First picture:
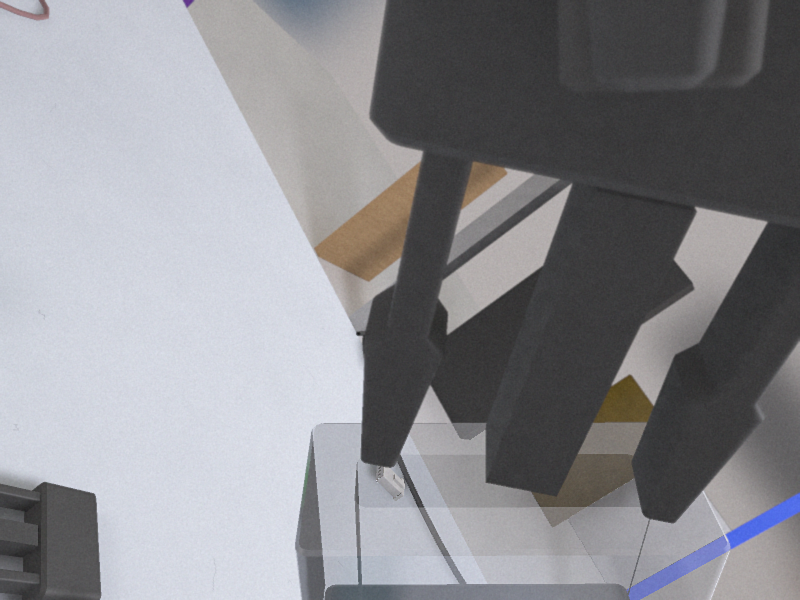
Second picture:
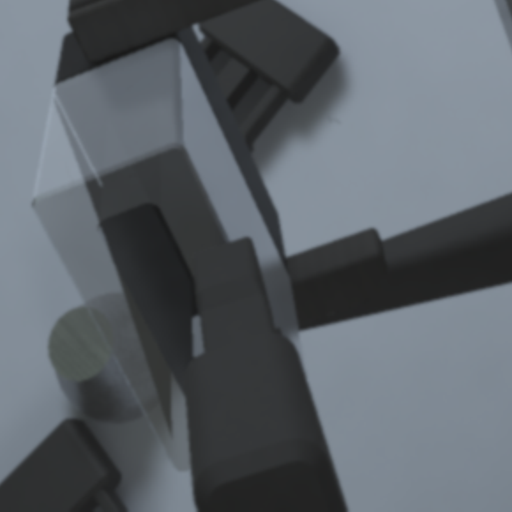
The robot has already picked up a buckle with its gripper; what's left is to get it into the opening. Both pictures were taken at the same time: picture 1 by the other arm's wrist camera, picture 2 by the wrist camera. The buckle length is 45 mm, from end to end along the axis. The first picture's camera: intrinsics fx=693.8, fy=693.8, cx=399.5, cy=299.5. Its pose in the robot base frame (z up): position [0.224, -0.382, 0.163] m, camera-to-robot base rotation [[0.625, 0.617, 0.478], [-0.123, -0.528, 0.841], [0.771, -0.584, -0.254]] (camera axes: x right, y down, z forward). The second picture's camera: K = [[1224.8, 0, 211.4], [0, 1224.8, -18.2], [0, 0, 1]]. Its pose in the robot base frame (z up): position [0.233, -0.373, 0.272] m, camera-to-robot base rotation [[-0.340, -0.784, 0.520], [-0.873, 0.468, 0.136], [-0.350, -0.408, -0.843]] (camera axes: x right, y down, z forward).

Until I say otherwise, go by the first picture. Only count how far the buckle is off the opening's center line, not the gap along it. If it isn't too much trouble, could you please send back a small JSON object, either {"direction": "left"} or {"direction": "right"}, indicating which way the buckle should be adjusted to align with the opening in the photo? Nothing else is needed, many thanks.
{"direction": "left"}

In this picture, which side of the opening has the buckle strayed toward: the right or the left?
It has strayed toward the right.

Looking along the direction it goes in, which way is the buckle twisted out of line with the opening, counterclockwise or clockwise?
It's twisted 6° clockwise out of line.

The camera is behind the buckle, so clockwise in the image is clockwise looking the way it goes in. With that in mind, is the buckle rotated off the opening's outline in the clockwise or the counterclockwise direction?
It's rotated off in the clockwise direction.

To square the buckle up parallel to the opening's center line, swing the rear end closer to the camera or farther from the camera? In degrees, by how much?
3° farther

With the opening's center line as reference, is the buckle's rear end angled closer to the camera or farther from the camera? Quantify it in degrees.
3° closer

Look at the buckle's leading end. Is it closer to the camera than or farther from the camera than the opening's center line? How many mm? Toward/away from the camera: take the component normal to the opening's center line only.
8 mm closer

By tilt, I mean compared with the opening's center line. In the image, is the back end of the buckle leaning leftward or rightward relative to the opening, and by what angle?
Rightward, 10°

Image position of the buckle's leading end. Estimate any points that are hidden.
(518, 463)

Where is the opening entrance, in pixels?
(502, 479)

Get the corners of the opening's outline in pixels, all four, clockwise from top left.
(357, 454), (638, 454), (660, 506), (353, 507)

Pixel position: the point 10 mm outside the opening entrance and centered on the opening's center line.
(511, 405)

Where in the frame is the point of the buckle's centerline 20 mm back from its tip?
(598, 271)

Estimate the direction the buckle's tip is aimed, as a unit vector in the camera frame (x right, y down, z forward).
[-0.17, 0.78, 0.60]

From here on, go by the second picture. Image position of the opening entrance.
(179, 318)

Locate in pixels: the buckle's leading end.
(258, 359)

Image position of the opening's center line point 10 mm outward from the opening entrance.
(180, 376)

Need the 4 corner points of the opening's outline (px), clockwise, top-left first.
(93, 223), (155, 199), (258, 407), (201, 428)

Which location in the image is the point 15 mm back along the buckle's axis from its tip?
(274, 436)

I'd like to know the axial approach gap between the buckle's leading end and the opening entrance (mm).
11

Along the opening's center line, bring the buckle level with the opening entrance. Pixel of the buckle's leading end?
(250, 297)

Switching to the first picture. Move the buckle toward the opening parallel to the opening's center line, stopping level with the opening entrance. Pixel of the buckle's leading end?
(506, 547)

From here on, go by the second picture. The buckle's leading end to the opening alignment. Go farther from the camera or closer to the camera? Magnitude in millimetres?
2 mm farther

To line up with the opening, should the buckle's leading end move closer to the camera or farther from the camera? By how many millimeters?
2 mm farther
